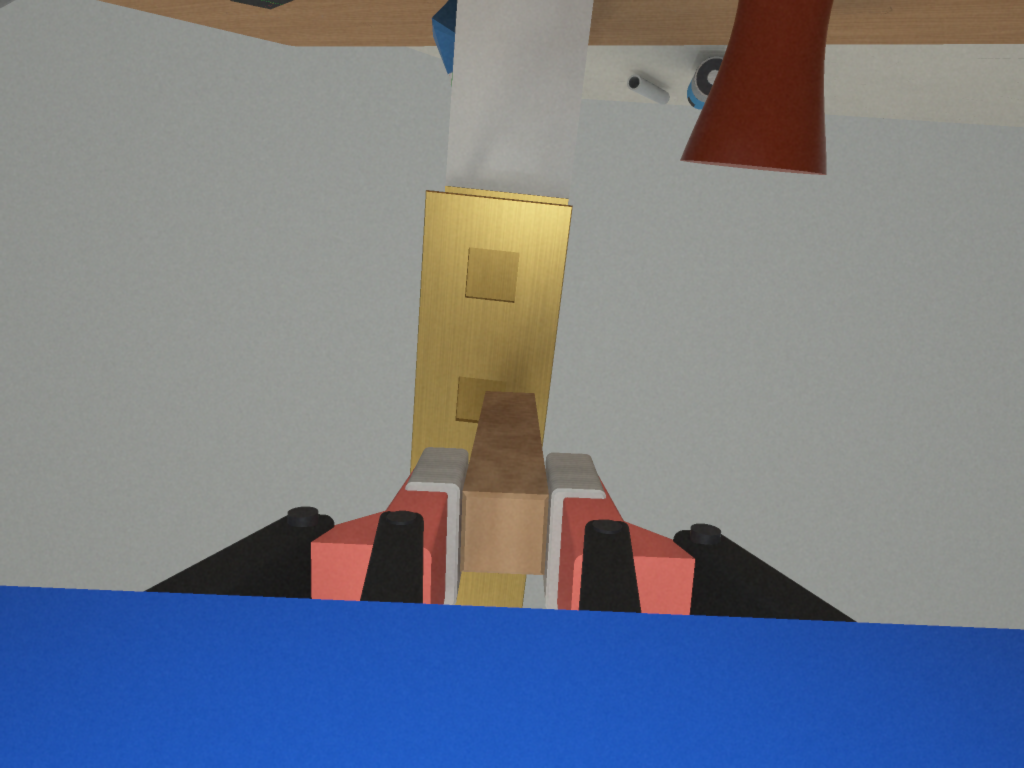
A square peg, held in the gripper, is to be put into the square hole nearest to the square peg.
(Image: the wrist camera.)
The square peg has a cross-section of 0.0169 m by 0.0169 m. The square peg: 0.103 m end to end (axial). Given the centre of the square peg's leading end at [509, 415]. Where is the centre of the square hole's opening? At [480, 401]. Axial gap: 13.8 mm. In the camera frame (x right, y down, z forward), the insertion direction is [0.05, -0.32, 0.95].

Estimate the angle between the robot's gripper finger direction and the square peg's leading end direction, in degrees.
0 deg
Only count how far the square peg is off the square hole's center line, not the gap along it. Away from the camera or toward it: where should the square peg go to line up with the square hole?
Away from it
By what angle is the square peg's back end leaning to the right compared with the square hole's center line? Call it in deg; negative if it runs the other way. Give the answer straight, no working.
+1
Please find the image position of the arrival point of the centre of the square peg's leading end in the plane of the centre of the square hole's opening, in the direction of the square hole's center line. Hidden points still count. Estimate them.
[511, 401]
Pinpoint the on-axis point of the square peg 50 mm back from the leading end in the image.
[507, 456]
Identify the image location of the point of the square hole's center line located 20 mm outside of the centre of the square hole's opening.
[475, 421]
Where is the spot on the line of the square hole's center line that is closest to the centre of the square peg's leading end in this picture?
[476, 414]
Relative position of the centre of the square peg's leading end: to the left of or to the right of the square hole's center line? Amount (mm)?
right, 11.1 mm
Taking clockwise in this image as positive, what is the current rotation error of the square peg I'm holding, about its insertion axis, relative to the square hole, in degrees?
-3°
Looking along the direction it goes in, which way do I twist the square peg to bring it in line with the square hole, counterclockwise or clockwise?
Twist it 3° clockwise.
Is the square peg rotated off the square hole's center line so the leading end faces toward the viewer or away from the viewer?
away
